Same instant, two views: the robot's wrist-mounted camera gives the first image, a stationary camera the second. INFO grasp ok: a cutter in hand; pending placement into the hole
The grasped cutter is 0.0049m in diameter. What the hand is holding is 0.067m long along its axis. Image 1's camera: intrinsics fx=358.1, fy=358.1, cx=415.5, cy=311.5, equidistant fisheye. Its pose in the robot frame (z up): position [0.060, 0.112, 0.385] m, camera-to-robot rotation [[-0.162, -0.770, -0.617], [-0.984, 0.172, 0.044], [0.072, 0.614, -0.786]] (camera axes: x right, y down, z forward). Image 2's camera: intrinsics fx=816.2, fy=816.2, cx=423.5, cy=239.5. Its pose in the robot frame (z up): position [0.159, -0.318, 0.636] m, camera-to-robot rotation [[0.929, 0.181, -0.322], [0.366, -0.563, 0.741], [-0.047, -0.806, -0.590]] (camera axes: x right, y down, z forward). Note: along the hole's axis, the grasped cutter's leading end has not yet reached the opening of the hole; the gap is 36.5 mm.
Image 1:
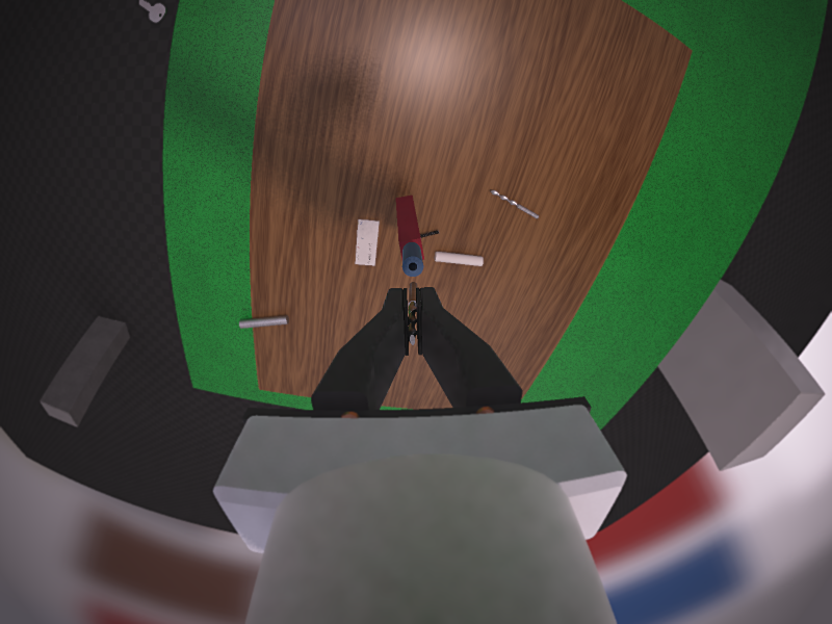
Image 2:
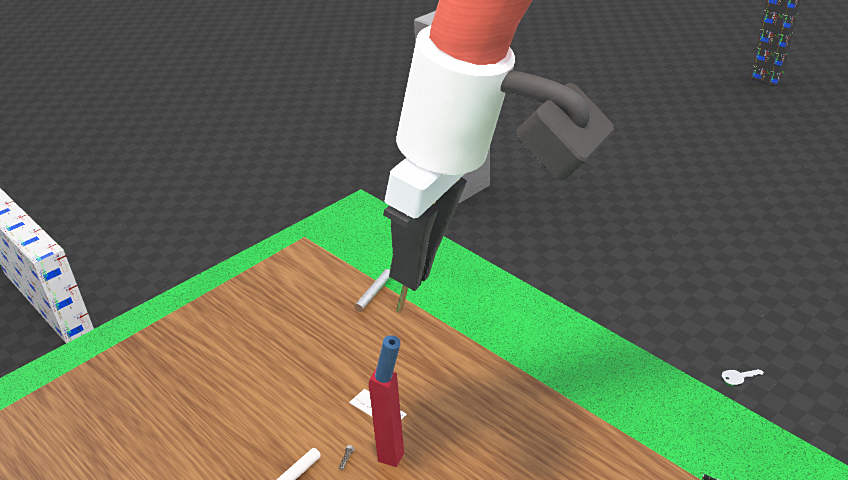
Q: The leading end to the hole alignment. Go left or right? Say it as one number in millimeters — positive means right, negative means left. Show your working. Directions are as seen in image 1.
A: Leading end at (413, 285), hole at (412, 266)
Gap along the axis ≈ 36.5 mm
Pushed straight in, it lands at (412, 267)
Its miss has a component of 0.9 px left
Scale that way ≈ 1.47 px/mm
Offset = 0.9 / 1.47 = 0.6 mm
=> 0.6
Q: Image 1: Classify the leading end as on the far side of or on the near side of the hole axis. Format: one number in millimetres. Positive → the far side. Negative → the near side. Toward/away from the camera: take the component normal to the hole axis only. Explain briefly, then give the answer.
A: Image 1: leading end at (413, 285), hole at (412, 266)
Image 2: leading end at (399, 311), hole at (391, 342)
Let g be the gap along the axis, d the offset away from image 1's camera, and s the offset to the right in image 1
s ≈ -0.6 mm
In image 1 it looks 10.9 mm out along the axis: 0.28 g + 0.96 d = 10.9
In image 2 it looks 24.9 mm out along the axis: 0.67 g + 0.25 d - 0.7 s = 24.9
Solving: g = 36.2 mm, d = 0.8 mm
=> 0.8
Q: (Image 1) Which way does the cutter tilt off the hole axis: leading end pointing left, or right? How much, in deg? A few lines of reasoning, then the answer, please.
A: Leading end at (413, 285)
50 mm back along its center line: (412, 321)
If it were straight, that would be at (415, 321)
The difference has a component of 3.0 px left
At about 2.2 px/mm, that's 3.0 / 2.2 = 1.4 mm
Its rear end leans asin(1.4 / 50) = 2° that way, so its leading end points right
=> right, 2 deg
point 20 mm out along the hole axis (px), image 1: (413, 275)
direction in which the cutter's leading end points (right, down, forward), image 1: [0.00, -0.40, 0.92]
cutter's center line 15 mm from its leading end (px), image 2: (402, 297)
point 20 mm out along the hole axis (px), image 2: (395, 325)
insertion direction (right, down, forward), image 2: [-0.19, 0.73, 0.65]
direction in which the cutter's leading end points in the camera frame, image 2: [-0.20, 0.75, 0.63]
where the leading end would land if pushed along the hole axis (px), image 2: (391, 341)
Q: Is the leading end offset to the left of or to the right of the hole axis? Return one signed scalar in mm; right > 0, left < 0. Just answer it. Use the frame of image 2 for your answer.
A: -0.4
